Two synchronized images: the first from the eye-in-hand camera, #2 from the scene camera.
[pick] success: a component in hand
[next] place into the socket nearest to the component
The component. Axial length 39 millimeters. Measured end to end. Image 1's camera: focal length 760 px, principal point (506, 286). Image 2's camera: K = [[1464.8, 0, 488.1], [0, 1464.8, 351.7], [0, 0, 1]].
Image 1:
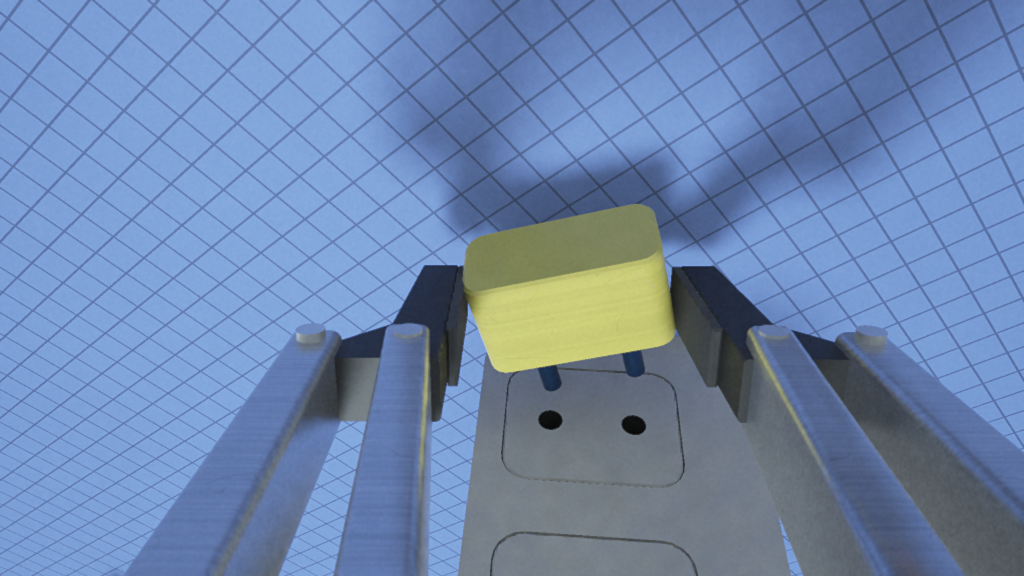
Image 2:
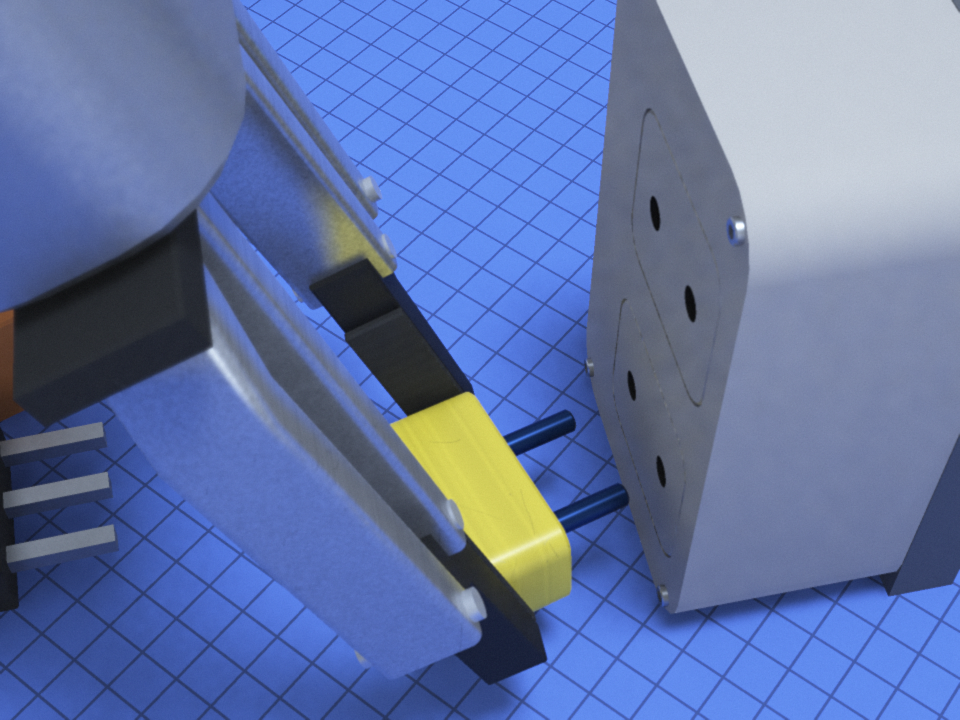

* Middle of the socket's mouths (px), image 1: (591, 422)
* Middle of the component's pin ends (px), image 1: (594, 378)
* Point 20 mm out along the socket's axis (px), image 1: (599, 364)
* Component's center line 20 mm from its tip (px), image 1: (576, 315)
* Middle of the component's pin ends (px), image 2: (597, 455)
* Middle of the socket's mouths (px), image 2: (646, 427)
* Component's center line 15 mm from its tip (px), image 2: (523, 488)
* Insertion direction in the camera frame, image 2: [0.98, -0.16, 0.13]
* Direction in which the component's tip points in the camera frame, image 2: [0.89, -0.37, 0.27]
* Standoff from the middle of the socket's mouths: 8.5 mm
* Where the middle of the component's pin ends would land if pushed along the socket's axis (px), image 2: (643, 447)
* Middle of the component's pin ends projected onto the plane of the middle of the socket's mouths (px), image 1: (591, 402)
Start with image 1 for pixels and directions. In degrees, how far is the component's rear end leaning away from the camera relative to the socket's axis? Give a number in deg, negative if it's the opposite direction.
0
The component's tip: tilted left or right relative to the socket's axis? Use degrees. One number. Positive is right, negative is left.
15
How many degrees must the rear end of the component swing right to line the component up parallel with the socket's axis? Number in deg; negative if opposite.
15
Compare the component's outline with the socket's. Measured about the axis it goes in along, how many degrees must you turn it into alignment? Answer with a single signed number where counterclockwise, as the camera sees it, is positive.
-4 degrees
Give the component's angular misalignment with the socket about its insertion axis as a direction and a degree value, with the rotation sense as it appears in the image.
anticlockwise 4 deg
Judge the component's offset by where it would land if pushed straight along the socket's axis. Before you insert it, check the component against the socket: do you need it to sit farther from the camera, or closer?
Closer
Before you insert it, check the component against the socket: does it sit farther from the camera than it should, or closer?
Farther
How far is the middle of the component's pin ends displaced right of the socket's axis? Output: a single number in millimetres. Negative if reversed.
-0.8
